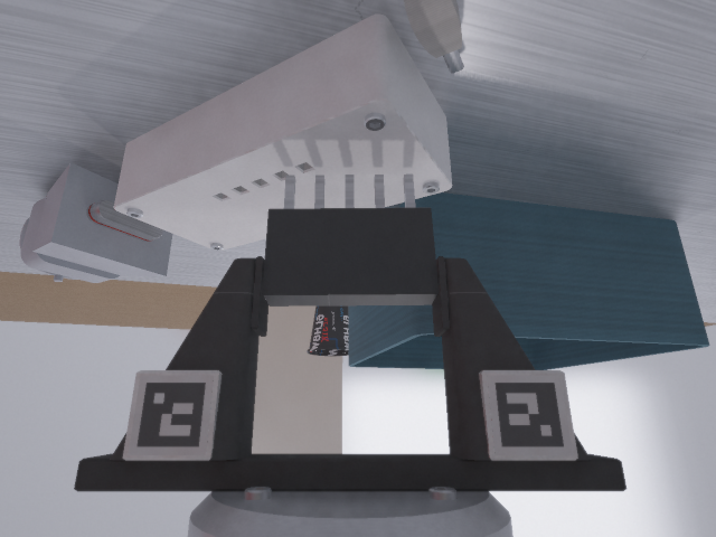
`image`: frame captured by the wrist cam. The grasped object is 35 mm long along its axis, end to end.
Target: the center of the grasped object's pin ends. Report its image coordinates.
(349, 177)
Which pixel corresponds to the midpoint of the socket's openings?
(260, 183)
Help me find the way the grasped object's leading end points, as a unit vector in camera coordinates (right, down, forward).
[-0.01, -0.92, 0.38]
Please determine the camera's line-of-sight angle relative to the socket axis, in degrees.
61°
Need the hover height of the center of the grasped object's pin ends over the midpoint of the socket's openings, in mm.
2.3 mm
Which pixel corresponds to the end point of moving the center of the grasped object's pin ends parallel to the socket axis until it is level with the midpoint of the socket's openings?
(349, 170)
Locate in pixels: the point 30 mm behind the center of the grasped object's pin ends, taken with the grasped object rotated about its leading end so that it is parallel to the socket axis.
(349, 282)
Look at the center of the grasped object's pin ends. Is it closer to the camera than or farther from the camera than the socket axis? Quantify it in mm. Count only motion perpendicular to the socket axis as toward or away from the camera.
closer, 10.4 mm
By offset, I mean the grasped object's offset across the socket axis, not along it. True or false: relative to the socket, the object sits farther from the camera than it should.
False
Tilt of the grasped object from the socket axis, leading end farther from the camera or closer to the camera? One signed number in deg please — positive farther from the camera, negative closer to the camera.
4
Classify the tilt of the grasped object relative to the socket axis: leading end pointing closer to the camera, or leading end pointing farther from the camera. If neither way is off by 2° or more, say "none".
farther
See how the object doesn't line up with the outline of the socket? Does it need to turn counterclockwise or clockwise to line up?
counterclockwise
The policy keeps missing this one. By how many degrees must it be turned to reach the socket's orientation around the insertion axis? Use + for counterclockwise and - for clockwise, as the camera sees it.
31°
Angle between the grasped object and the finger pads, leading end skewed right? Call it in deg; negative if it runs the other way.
0
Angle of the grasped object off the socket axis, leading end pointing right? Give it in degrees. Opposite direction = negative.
0
